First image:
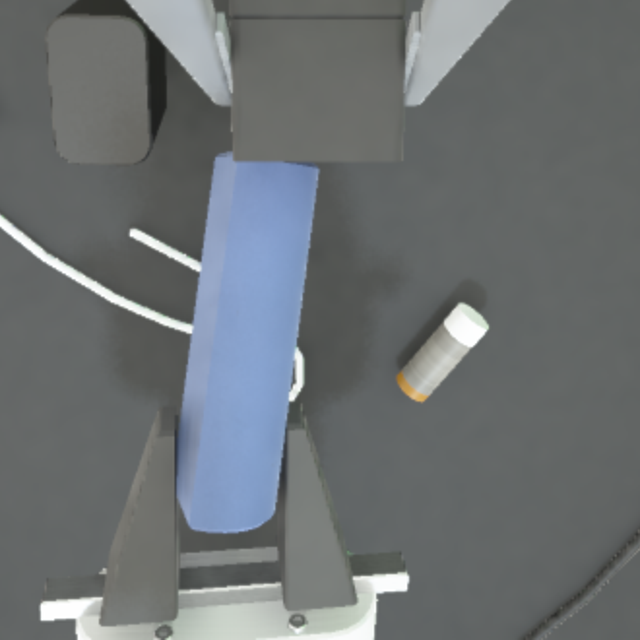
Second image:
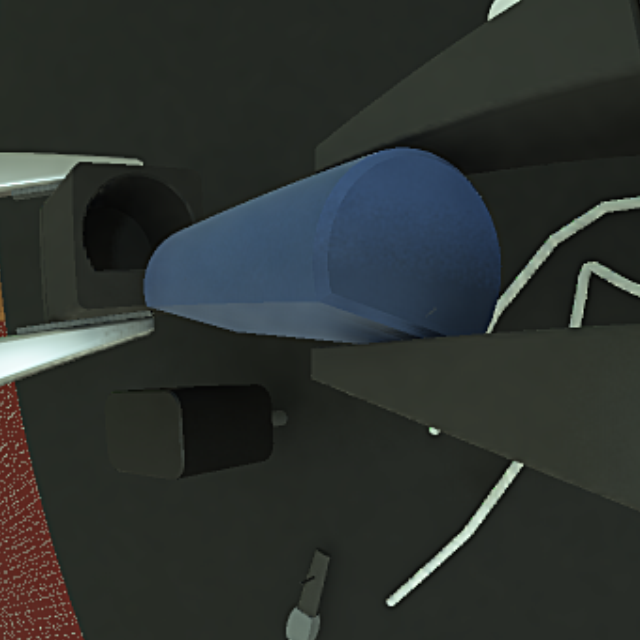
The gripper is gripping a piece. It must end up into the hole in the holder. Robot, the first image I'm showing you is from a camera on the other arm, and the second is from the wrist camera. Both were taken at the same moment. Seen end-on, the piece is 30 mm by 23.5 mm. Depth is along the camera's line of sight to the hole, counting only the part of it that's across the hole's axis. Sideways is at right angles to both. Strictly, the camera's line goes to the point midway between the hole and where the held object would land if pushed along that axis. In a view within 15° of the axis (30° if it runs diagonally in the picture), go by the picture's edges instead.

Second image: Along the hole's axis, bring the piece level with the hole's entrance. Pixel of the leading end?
(194, 288)

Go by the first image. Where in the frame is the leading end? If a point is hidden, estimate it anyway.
(259, 156)

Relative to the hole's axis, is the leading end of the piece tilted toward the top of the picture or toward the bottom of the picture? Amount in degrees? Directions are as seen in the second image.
2° up

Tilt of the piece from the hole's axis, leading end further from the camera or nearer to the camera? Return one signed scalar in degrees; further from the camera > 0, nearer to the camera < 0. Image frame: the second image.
13

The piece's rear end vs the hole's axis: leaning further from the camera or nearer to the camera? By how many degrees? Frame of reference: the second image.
13° nearer

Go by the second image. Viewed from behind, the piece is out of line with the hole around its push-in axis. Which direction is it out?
Clockwise

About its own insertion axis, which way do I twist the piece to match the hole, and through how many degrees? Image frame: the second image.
Counterclockwise, through 19 degrees.

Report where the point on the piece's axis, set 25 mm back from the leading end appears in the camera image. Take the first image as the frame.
(246, 256)

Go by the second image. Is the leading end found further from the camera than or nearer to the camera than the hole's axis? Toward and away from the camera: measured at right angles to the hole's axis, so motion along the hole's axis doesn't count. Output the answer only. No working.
Further

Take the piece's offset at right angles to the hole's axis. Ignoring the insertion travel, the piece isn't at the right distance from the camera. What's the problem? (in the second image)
It's too far from the camera.

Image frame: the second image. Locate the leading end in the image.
(200, 286)

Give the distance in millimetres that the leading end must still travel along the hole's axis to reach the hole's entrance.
3.3 mm

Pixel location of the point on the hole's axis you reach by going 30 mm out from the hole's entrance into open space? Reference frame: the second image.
(199, 197)

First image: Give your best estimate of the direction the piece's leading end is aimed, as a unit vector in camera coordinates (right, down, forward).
[0.13, -0.99, 0.03]

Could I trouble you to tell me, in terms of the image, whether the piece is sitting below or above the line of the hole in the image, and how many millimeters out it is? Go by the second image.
Below, 18.6 mm

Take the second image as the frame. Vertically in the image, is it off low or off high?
Low

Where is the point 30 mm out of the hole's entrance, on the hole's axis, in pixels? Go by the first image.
(318, 276)

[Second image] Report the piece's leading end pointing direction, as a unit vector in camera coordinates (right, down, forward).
[-0.59, -0.14, 0.80]

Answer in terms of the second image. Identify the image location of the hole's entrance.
(142, 233)

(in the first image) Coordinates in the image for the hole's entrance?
(318, 150)

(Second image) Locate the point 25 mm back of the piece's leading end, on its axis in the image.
(236, 282)

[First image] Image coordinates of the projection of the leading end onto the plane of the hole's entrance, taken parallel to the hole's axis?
(259, 143)
